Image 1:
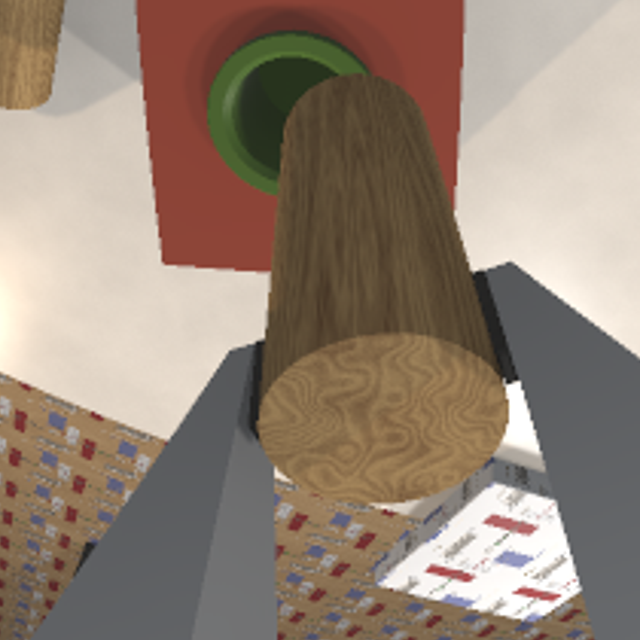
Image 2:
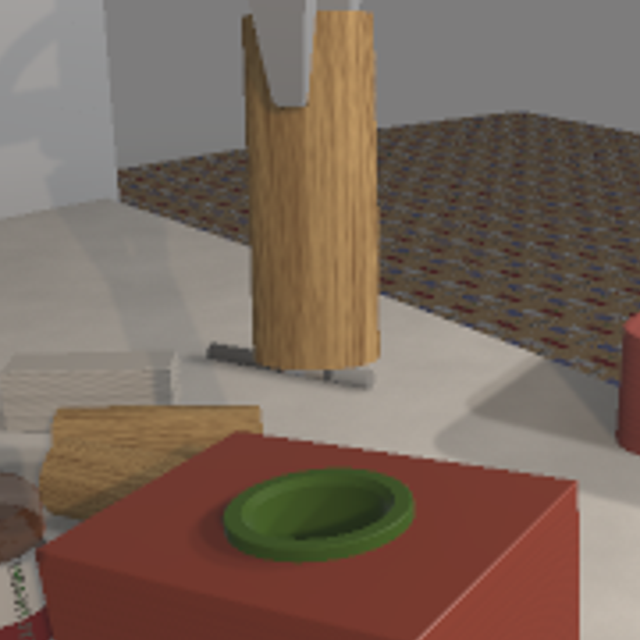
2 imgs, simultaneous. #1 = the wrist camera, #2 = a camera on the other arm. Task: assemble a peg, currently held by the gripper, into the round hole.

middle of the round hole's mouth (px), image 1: (293, 120)
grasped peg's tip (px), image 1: (355, 141)
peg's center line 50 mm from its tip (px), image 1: (369, 273)
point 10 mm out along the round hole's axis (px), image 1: (287, 135)
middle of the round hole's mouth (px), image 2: (317, 505)
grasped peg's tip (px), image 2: (316, 356)
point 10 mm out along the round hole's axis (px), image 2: (313, 467)
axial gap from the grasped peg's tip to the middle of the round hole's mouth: 31 mm
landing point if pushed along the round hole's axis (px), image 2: (329, 471)
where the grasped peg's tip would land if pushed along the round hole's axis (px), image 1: (366, 91)

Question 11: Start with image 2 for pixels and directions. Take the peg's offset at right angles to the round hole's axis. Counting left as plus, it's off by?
-4 mm

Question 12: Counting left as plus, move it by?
4 mm

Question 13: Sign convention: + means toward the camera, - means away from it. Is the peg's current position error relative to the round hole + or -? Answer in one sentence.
The error is -.

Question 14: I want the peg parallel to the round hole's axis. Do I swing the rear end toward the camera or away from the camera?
toward
